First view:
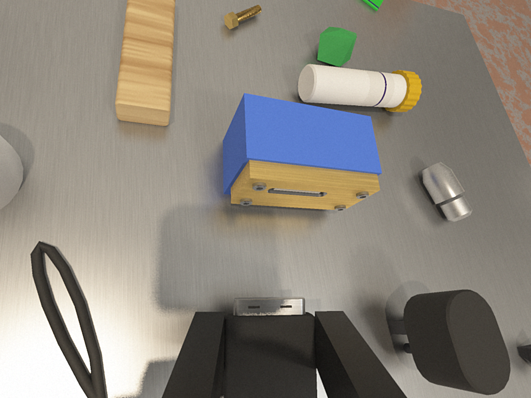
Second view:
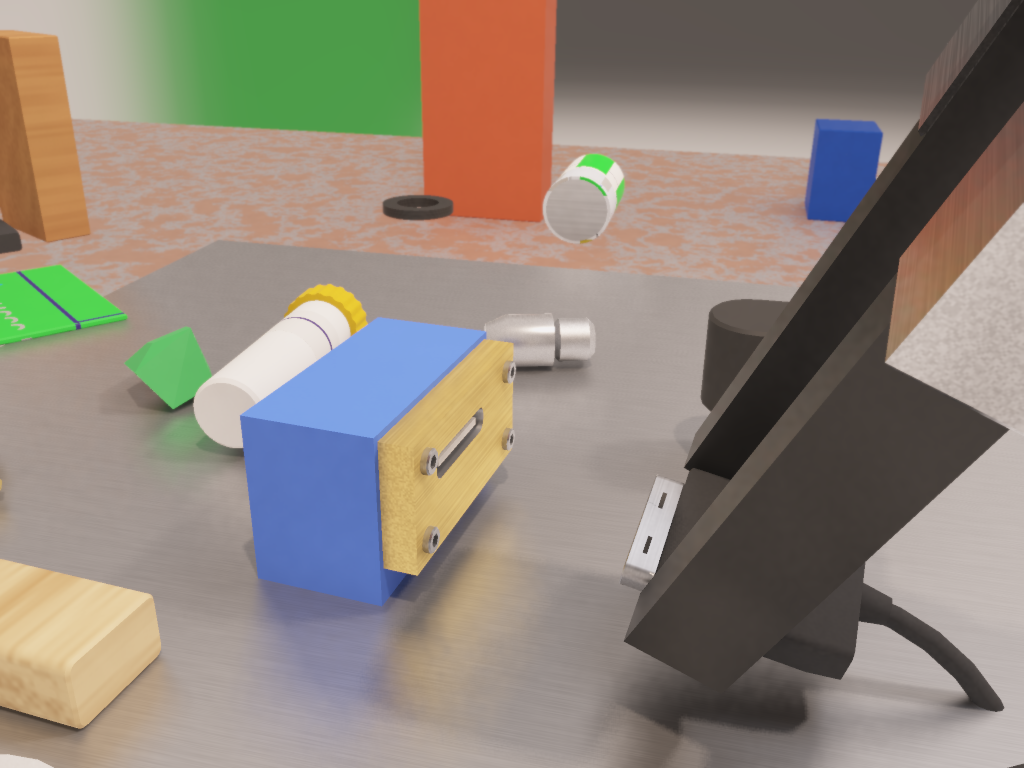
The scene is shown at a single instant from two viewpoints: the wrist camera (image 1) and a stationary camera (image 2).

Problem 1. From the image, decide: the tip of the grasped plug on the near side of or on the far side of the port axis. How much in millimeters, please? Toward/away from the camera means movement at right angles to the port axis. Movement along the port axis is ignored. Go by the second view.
10 mm to the near side
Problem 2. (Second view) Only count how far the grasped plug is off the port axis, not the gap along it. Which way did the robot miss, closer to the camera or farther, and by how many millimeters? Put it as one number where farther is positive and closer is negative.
-10 mm
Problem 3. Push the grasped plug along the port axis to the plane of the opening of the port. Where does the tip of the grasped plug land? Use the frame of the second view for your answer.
(436, 489)
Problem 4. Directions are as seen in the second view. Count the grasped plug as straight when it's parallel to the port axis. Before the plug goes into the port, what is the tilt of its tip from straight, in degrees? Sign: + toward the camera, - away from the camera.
+6°
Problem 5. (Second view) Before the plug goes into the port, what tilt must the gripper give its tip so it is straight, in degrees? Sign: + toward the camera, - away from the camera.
-6°
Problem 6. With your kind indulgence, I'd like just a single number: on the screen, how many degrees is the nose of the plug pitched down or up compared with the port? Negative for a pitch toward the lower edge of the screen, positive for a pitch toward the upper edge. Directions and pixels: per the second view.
+9°
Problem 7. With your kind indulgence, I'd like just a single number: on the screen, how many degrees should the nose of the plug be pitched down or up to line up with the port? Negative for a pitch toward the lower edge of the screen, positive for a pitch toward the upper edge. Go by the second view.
-9°
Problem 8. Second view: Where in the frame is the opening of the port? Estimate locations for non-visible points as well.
(461, 441)
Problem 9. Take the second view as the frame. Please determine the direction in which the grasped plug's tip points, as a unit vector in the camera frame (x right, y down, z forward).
[-0.93, -0.30, 0.20]
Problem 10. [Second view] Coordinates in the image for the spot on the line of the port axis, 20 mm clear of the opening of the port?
(548, 456)
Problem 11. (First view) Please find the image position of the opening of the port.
(297, 192)
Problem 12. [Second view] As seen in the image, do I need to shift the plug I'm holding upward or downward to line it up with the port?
upward
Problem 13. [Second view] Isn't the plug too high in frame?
No
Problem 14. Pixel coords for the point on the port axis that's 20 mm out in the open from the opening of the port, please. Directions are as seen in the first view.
(302, 237)
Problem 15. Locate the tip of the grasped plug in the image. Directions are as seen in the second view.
(638, 526)
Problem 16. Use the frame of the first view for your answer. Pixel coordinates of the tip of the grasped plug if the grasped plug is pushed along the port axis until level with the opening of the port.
(263, 193)
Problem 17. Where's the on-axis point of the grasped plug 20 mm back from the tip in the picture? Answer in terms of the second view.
(738, 560)
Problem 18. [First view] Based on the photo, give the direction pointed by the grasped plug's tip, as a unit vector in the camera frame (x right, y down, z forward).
[-0.01, -0.98, 0.18]
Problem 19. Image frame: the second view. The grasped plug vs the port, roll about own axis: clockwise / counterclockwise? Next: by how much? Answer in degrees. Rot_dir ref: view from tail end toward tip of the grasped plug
16° counterclockwise
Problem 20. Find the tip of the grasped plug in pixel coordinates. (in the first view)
(269, 297)
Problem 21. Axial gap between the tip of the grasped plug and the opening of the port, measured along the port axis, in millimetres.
43 mm
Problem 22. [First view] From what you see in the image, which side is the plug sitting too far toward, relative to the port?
The left
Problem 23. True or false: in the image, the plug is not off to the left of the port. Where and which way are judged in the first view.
False
